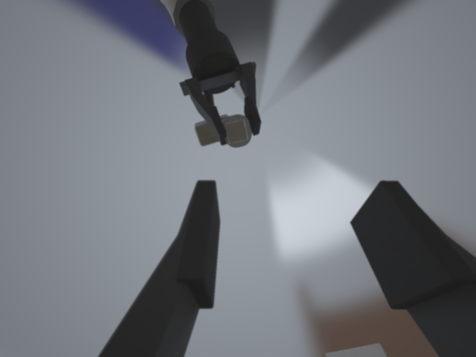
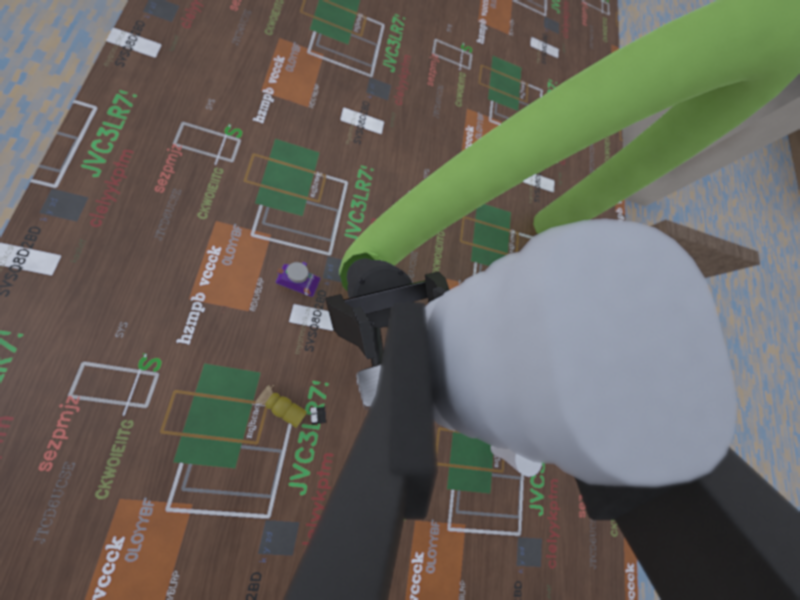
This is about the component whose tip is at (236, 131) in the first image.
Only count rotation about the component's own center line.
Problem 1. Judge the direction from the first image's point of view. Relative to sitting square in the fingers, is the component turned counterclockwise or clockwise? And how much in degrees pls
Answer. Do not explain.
clockwise, 2°
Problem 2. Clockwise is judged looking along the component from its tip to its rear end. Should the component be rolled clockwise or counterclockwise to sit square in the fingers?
counterclockwise
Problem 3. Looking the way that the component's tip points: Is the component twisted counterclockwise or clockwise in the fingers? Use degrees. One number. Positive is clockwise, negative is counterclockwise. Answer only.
-2
